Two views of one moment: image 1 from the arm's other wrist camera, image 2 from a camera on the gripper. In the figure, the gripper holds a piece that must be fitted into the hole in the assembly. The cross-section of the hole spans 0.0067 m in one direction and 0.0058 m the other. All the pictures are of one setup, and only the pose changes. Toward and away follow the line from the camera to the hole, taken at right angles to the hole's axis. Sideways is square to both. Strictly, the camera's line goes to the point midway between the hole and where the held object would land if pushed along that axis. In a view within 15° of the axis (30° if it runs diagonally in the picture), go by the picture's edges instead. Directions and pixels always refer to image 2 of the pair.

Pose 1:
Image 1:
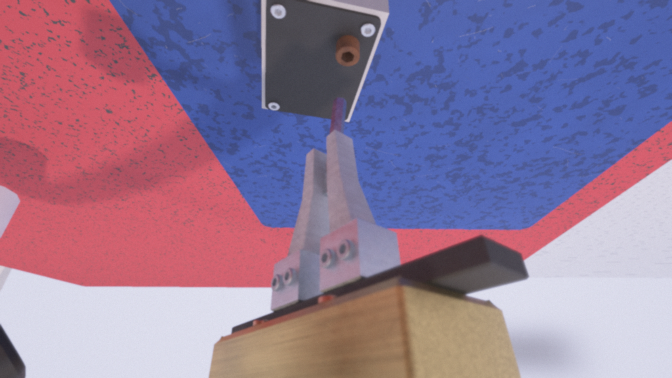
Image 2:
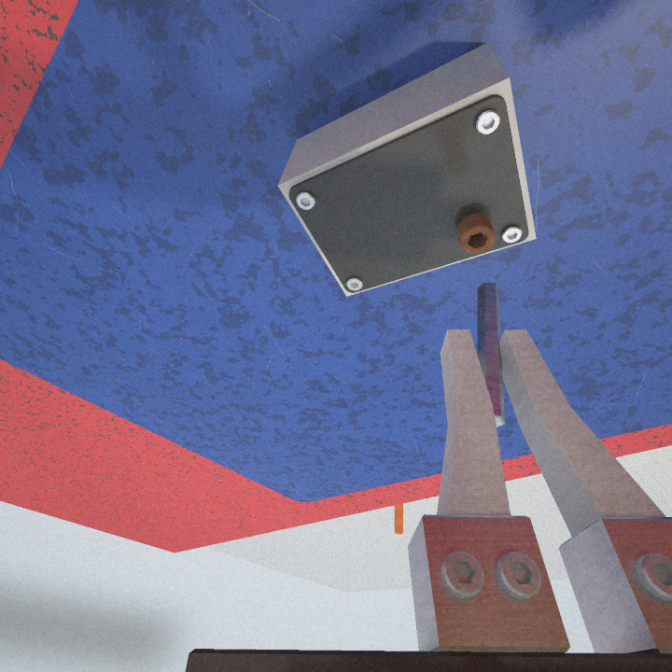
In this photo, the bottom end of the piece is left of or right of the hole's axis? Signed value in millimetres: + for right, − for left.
-0.2

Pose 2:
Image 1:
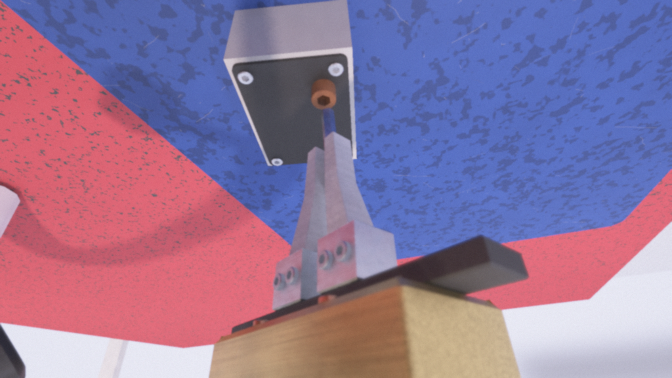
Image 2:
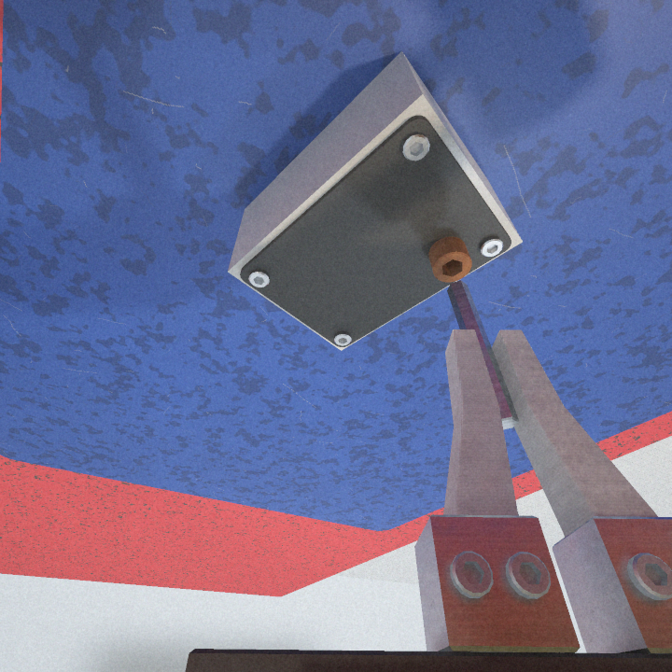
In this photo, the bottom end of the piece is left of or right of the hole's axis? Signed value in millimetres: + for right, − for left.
-0.5
